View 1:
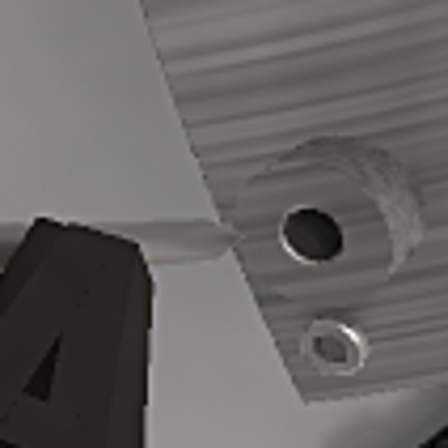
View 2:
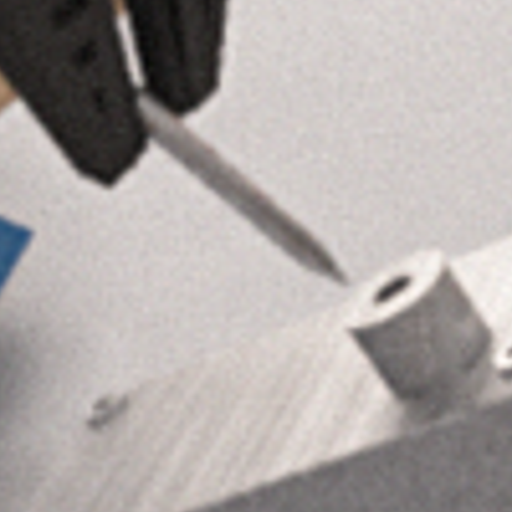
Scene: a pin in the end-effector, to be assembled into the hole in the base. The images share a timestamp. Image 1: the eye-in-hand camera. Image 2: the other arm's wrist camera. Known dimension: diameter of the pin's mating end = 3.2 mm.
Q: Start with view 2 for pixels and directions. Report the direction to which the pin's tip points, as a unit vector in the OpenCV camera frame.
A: [0.70, 0.63, 0.34]

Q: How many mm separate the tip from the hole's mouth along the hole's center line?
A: 3.8 mm

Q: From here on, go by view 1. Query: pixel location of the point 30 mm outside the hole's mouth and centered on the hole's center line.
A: (140, 370)

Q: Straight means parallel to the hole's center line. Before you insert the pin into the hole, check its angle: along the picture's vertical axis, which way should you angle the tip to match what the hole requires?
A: Up

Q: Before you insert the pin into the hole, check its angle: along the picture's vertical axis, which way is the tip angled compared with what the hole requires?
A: Down

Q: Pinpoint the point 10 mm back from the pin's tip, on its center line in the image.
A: (161, 243)

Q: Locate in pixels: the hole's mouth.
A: (311, 236)

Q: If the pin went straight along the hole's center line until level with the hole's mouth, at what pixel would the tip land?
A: (259, 223)

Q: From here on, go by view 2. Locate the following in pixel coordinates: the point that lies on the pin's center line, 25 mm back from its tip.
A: (155, 121)

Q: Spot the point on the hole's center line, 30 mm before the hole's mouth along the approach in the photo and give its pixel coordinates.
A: (226, 45)

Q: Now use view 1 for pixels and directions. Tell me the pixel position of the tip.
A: (241, 236)

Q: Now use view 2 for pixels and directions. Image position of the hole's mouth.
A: (392, 289)

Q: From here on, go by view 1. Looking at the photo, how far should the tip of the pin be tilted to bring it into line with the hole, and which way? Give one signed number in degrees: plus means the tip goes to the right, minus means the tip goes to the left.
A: -11°

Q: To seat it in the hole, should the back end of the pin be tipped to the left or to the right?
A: right

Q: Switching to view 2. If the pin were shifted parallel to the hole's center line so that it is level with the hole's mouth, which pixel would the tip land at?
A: (368, 314)

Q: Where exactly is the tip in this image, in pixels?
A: (347, 284)

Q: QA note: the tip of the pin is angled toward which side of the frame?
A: Right

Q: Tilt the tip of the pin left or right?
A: Left
